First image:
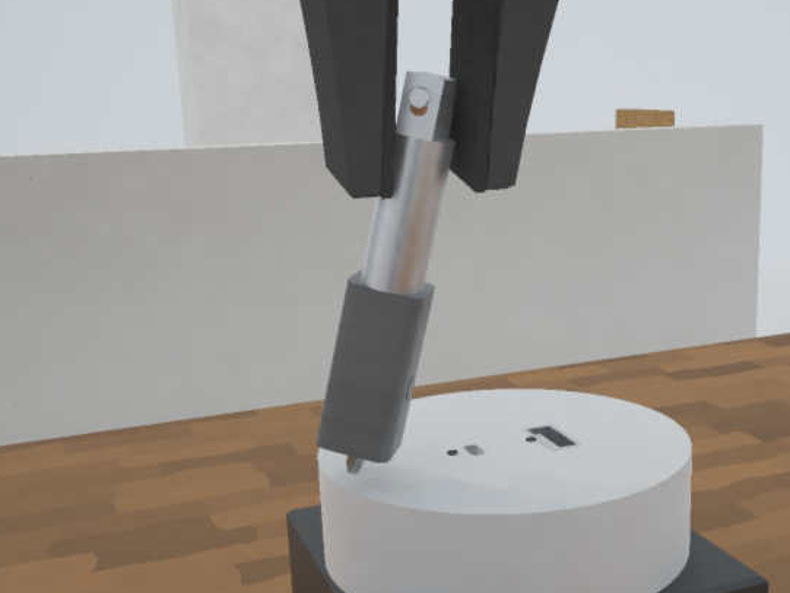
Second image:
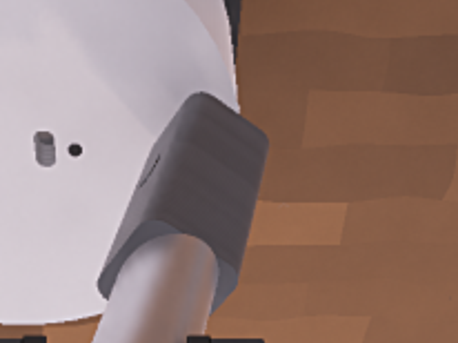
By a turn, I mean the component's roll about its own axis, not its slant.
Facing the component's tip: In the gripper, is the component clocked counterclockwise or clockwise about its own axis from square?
Counterclockwise
